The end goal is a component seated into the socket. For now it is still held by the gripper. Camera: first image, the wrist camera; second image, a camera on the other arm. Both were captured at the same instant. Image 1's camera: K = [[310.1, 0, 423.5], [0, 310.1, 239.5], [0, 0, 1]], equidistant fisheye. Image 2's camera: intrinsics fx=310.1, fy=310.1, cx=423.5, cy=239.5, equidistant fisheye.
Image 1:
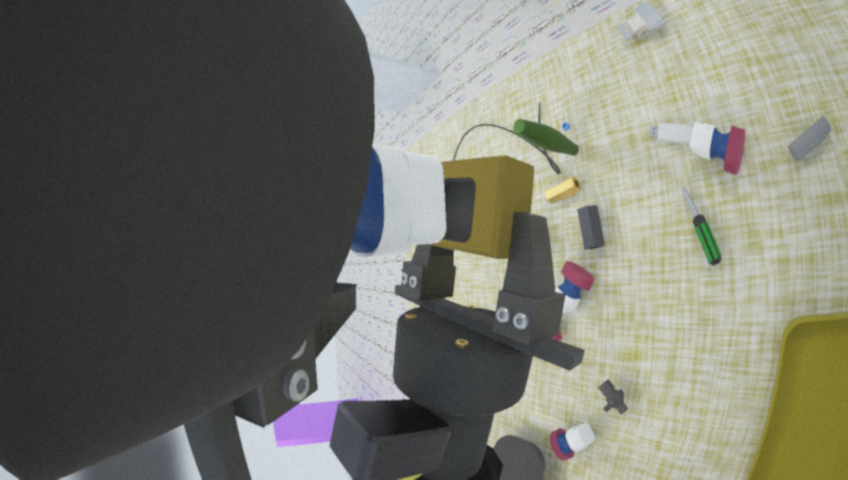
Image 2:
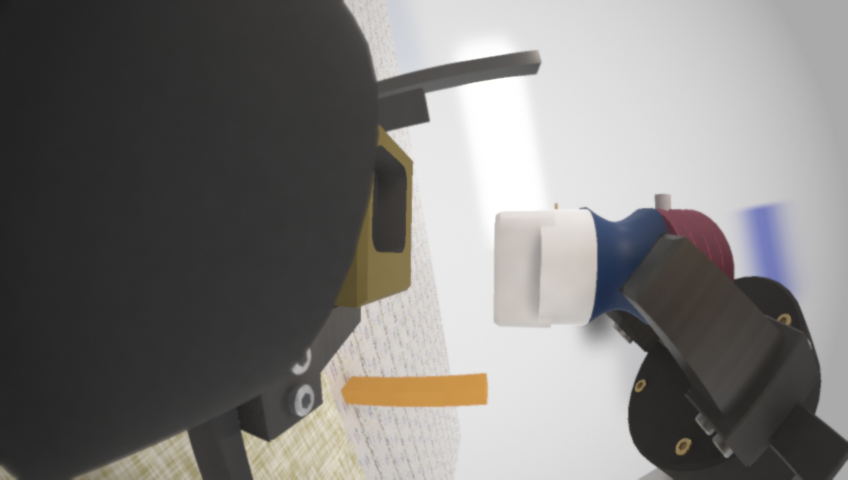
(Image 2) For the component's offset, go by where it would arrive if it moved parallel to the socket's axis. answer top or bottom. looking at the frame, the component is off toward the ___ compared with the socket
bottom

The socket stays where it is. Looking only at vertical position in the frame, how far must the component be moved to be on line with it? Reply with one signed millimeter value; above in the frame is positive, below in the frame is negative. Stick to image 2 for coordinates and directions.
+16 mm

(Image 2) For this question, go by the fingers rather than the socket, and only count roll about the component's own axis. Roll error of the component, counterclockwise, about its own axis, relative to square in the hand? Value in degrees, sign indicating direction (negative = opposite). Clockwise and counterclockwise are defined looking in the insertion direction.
0

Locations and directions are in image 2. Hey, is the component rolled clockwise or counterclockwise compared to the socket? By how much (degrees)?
Counterclockwise, 7 degrees

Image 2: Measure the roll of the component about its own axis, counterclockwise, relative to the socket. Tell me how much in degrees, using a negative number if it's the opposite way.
+7

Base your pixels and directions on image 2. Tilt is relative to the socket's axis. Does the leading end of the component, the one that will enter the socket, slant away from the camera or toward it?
away

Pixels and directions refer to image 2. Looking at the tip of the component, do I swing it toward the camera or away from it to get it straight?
Toward

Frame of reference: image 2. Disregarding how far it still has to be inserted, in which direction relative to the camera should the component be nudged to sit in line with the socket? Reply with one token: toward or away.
away
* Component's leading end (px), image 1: [419, 202]
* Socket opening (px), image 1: [450, 209]
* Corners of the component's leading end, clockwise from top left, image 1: [397, 171], [442, 156], [446, 240], [400, 241]
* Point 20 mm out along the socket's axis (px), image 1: [411, 203]
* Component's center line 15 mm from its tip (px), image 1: [378, 201]
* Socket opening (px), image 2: [392, 203]
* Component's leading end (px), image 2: [498, 263]
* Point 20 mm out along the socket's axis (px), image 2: [467, 201]
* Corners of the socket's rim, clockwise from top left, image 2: [375, 139], [407, 169], [405, 253], [371, 251]
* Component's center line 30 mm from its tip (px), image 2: [616, 264]
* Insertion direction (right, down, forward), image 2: [-0.97, 0.00, 0.23]
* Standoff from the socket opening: 28 mm
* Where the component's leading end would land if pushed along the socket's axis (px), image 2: [390, 261]
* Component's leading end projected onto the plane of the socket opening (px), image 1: [478, 210]
